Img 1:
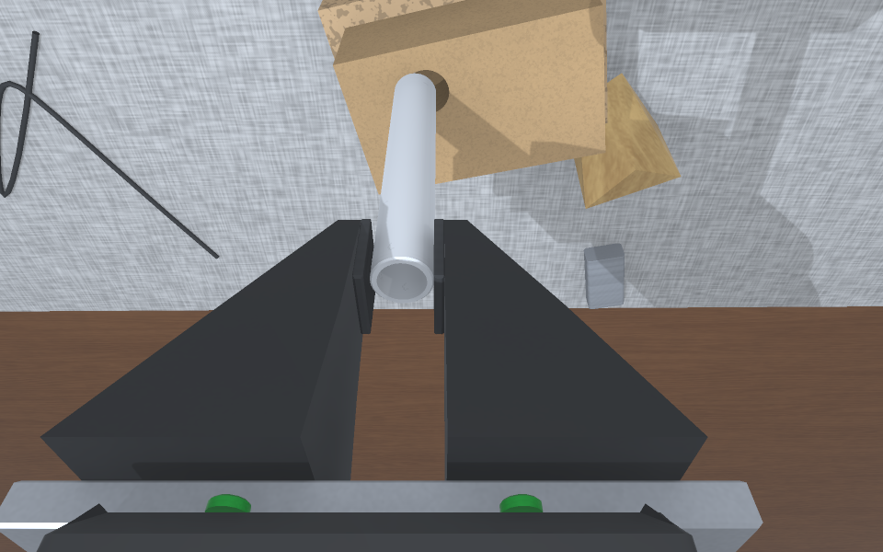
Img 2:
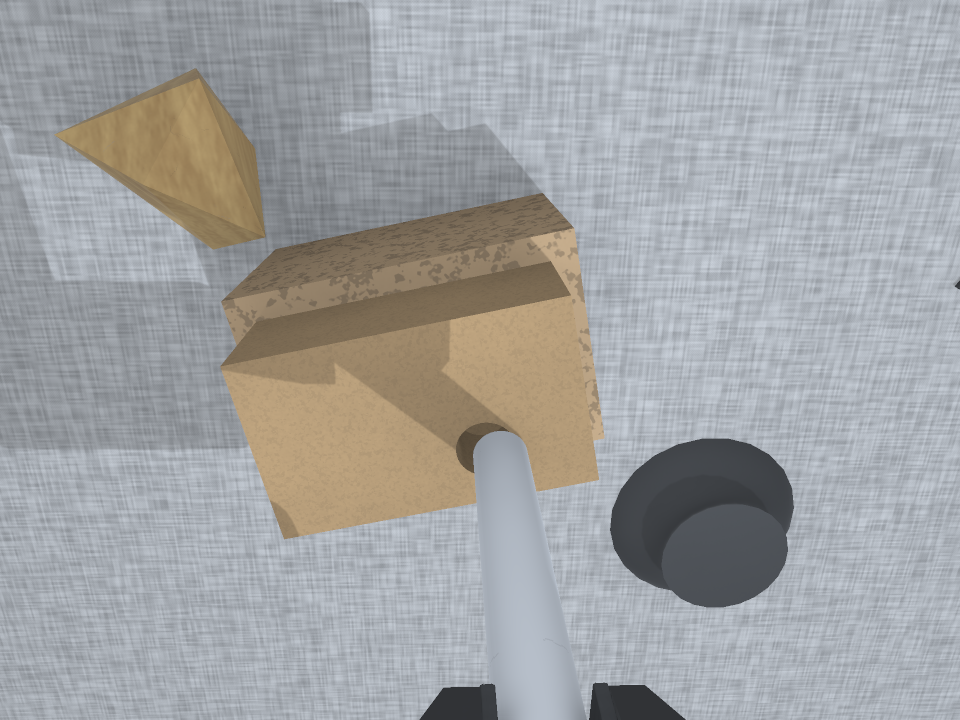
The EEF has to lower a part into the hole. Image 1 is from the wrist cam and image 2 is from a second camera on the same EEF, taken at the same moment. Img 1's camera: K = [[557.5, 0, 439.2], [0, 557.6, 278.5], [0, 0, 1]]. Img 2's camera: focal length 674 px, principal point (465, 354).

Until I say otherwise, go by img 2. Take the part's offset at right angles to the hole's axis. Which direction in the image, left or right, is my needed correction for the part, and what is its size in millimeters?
Left, 3.2 mm
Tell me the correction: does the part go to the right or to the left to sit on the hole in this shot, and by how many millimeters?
To the left, 3.2 millimeters
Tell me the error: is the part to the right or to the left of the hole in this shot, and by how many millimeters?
To the right, 3.2 millimeters
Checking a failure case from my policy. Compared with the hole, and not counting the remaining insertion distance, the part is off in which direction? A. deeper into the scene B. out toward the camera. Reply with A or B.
A
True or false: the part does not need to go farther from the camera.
True
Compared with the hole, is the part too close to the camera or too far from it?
Too far
